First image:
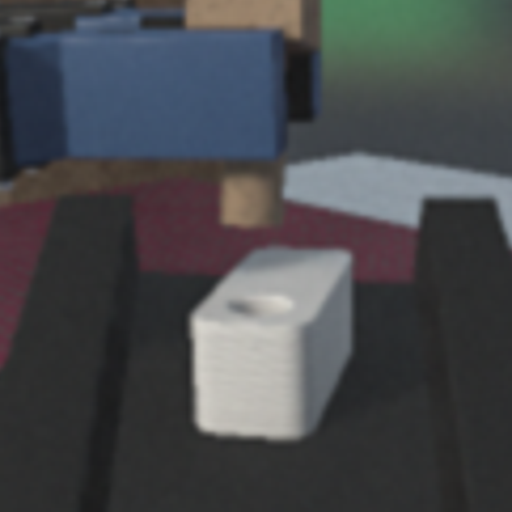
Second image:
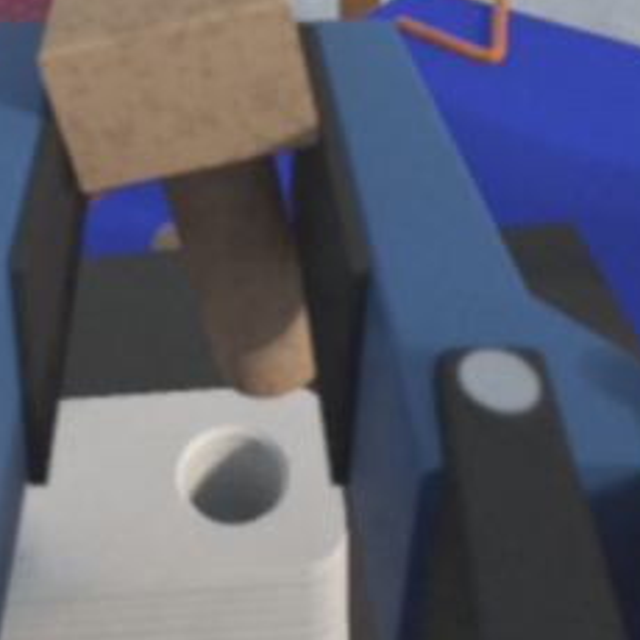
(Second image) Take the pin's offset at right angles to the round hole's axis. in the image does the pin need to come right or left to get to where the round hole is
left
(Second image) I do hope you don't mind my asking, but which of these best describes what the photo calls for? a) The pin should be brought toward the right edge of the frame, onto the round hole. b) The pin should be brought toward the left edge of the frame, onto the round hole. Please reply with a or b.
b
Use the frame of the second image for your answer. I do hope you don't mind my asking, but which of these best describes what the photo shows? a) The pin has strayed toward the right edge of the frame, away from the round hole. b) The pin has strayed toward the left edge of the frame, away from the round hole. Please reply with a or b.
a
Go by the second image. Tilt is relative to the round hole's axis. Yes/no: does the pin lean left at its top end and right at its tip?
yes
